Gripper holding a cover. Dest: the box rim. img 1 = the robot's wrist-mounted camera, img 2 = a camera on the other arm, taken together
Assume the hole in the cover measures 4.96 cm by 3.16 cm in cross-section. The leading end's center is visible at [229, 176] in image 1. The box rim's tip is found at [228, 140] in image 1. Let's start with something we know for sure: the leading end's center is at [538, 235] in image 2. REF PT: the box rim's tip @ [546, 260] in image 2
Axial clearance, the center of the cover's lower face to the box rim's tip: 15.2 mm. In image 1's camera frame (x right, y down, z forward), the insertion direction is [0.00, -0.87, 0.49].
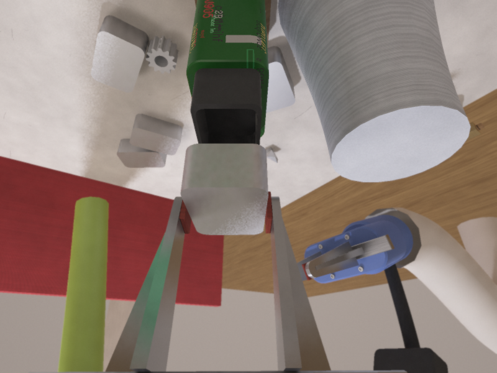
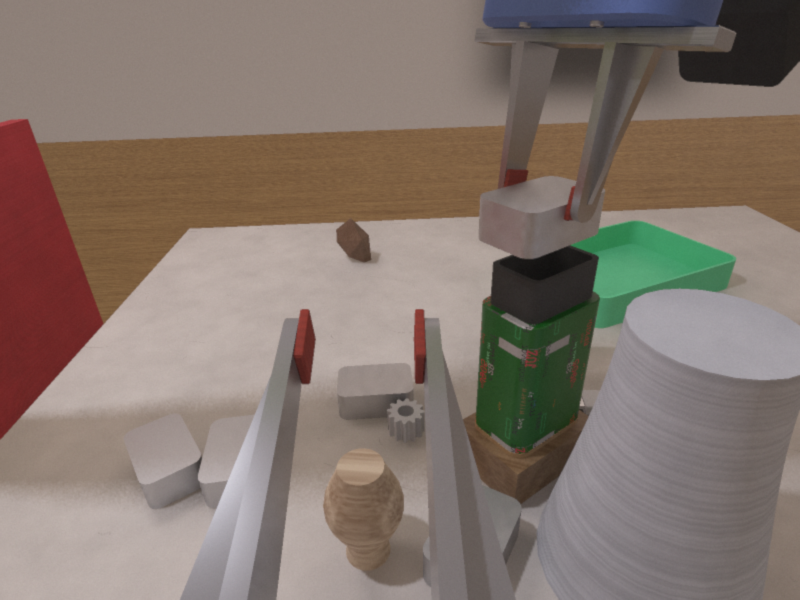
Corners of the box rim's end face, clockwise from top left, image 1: [188, 103], [262, 103], [258, 167], [204, 167]
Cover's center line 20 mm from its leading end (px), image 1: [227, 214]
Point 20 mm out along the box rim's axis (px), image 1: [227, 175]
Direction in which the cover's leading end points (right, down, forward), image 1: [0.00, -0.87, 0.49]
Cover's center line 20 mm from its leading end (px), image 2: [542, 193]
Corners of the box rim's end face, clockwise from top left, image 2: [488, 263], [553, 239], [602, 257], [536, 285]
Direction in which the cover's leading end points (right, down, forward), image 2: [0.03, 0.87, 0.49]
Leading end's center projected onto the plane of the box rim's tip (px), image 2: [534, 264]
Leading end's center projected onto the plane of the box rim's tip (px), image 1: [229, 150]
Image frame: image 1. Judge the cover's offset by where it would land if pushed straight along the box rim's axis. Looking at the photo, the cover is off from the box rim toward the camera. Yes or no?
No
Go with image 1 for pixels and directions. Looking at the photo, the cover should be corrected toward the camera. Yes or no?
Yes
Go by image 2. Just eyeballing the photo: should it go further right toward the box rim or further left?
It should go further right.
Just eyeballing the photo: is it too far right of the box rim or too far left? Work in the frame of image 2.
It's too far left.
